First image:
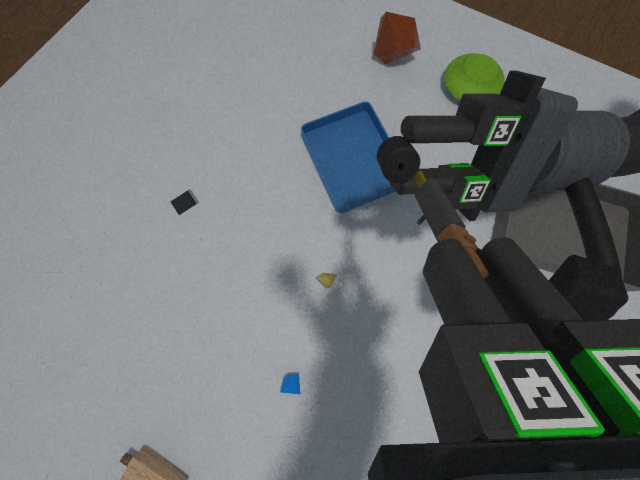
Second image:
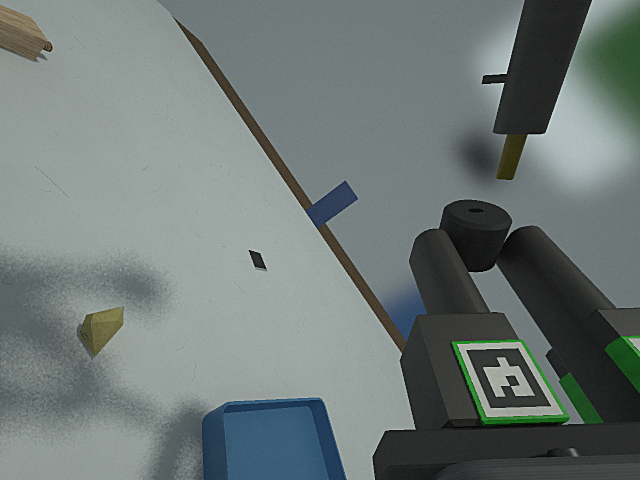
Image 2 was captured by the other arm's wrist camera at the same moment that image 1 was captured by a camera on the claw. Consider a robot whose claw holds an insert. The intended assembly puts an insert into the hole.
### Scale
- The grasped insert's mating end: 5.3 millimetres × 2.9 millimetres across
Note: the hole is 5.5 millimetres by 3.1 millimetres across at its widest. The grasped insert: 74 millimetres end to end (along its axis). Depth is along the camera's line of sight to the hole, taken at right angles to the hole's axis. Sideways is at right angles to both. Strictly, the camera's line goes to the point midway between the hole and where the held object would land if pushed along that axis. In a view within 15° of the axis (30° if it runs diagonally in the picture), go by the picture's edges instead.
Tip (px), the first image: (417, 174)
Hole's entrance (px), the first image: (400, 167)
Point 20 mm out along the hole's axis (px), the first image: (409, 183)
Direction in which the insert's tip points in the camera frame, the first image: [-0.05, -0.71, 0.71]
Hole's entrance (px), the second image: (475, 210)
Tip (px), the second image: (504, 178)
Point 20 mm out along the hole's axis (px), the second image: (492, 156)
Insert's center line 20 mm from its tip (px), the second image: (523, 112)
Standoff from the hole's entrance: 14.5 mm
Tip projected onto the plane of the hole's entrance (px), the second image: (490, 217)
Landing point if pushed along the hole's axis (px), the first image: (410, 163)
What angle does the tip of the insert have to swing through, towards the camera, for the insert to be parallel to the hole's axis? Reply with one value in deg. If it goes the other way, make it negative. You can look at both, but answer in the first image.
-4
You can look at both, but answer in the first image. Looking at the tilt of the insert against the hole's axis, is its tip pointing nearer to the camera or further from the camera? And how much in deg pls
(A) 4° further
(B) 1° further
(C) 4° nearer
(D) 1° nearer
C
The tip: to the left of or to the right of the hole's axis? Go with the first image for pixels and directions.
Right
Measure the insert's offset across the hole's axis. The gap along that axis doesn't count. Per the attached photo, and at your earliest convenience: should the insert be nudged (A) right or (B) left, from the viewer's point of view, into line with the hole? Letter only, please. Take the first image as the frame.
B
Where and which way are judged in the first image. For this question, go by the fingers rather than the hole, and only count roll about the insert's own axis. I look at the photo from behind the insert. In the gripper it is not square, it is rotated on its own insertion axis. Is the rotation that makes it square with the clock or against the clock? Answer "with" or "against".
against
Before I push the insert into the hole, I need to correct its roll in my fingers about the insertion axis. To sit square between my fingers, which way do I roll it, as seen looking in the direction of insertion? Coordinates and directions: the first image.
Counterclockwise
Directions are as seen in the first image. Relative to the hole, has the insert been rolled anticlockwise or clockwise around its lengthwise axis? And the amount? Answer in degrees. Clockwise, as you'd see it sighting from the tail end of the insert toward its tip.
Can't tell exactly from this view: probably between 39° clockwise and 9° clockwise. I'd look again from closer, or from another side.
